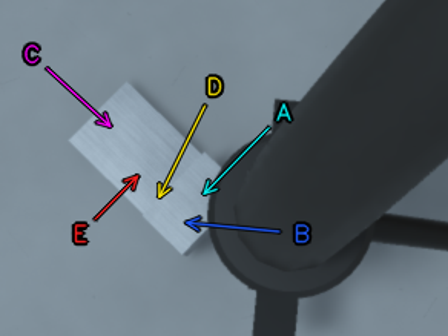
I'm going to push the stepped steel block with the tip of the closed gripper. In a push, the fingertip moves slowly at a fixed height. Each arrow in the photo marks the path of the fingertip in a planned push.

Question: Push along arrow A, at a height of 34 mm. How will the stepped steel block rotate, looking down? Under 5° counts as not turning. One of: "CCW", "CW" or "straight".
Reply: CW
